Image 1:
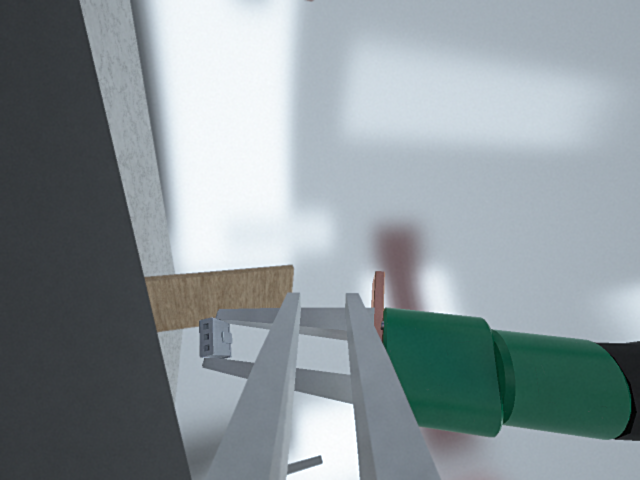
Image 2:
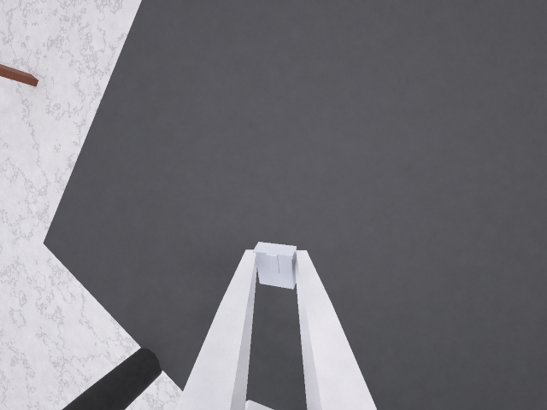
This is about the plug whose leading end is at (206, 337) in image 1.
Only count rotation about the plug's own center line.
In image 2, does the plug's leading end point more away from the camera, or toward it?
Away
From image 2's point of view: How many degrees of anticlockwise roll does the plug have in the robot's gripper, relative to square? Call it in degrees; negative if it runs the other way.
-17.5
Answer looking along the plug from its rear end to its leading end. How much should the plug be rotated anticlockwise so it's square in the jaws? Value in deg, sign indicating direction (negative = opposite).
17.5
